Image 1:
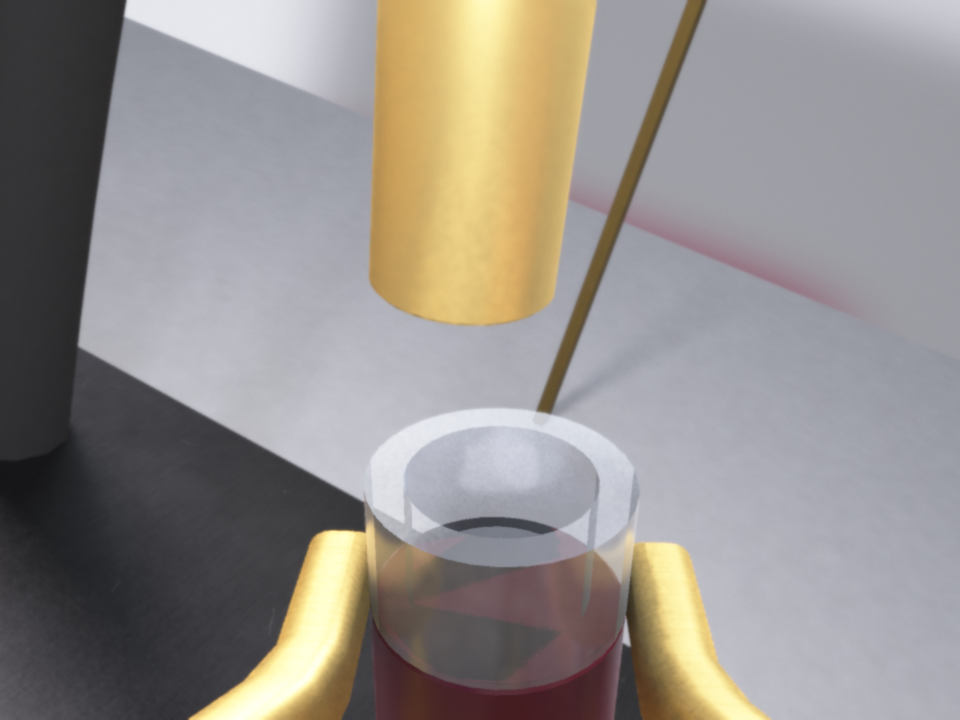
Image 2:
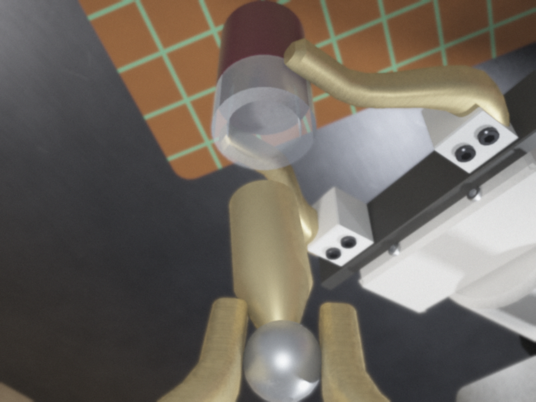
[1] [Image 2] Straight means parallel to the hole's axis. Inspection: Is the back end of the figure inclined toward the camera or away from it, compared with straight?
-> The back end is inclined 2° toward the camera.
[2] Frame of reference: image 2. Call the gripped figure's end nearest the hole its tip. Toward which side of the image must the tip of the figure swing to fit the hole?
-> Right
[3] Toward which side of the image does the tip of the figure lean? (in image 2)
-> Left
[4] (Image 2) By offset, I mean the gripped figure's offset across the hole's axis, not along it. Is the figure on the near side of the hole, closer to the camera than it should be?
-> No
